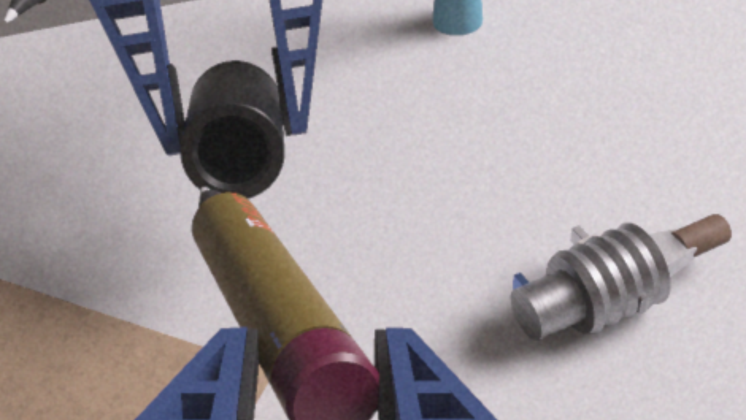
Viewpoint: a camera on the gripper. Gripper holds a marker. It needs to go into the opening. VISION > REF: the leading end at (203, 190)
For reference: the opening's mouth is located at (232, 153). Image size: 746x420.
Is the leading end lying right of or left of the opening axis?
left
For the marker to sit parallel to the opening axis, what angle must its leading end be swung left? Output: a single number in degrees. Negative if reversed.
-14
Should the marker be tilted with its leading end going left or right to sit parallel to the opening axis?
right
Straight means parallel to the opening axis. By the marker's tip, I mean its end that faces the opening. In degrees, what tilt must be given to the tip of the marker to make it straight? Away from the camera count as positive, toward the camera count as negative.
-6°
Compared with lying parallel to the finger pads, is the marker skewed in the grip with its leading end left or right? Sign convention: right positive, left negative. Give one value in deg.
-17
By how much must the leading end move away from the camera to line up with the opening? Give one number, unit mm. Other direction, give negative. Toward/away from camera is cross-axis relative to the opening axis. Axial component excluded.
-3
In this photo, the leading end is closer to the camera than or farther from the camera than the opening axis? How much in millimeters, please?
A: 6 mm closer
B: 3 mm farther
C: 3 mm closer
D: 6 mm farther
B
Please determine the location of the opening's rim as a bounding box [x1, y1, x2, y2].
[197, 120, 267, 185]
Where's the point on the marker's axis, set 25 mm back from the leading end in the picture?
(223, 222)
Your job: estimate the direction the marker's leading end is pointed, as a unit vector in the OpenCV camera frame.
[-0.30, -0.33, 0.89]
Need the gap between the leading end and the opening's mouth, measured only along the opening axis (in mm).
23
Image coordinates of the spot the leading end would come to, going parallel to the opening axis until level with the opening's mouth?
(207, 159)
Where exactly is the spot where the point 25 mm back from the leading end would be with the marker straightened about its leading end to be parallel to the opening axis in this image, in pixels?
(198, 230)
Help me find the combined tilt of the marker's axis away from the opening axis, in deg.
15
